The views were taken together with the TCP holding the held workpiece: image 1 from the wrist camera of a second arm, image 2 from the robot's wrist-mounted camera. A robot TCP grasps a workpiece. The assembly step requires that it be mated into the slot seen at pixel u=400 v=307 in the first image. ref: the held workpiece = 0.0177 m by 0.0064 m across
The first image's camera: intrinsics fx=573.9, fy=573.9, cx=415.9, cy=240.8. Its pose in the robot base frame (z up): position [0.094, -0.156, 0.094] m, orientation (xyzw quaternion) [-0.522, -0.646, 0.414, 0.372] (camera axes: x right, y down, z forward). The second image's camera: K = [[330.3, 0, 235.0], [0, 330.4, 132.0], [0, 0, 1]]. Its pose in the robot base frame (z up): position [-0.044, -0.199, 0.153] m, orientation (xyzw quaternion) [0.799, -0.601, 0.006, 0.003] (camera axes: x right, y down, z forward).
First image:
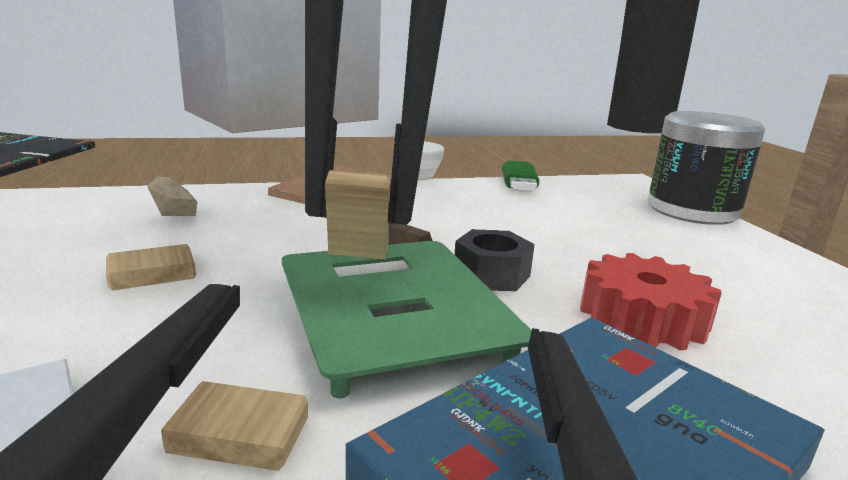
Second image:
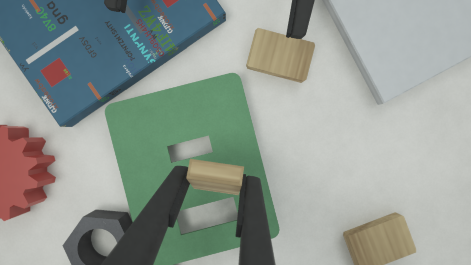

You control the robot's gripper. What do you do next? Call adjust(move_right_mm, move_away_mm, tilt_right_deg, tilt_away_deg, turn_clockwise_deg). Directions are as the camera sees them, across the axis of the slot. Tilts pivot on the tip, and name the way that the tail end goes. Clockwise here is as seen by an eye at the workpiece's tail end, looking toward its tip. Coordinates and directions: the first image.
adjust(13.2, -12.6, 0, 17, -23)
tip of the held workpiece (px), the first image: [358, 252]
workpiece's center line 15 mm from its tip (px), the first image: [358, 213]
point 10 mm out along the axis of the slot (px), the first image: [401, 276]
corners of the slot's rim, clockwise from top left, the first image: [366, 305], [425, 297], [434, 308], [373, 317]
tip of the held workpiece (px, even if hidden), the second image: [217, 184]
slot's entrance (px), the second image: [189, 149]
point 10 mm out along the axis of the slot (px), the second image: [186, 150]
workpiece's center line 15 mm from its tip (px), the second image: [216, 178]
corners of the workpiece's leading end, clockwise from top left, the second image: [199, 175], [237, 181], [236, 192], [197, 186]
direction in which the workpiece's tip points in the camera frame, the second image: [-0.03, 0.29, 0.96]
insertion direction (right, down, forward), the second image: [-0.01, 0.00, 1.00]
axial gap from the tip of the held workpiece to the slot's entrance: 1.19 cm
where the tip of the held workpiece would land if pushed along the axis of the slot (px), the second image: [218, 179]
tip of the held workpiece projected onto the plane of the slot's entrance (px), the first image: [358, 286]
